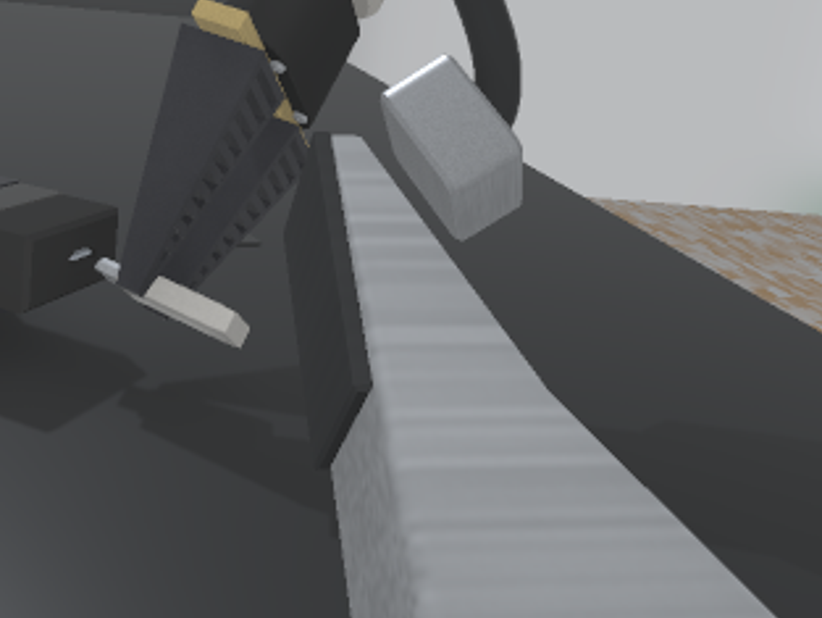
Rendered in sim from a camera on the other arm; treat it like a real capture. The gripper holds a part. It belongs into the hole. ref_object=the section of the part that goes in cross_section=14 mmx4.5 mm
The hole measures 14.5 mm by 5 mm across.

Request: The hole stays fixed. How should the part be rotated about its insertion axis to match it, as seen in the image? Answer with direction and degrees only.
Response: counterclockwise 34 degrees
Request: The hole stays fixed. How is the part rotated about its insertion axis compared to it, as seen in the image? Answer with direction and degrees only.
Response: clockwise 34 degrees
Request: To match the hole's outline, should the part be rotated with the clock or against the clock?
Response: against
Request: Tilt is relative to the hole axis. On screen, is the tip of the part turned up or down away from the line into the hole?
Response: up
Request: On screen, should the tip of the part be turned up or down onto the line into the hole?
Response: down
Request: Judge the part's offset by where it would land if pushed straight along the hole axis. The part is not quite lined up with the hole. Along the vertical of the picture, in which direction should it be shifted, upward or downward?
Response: Upward
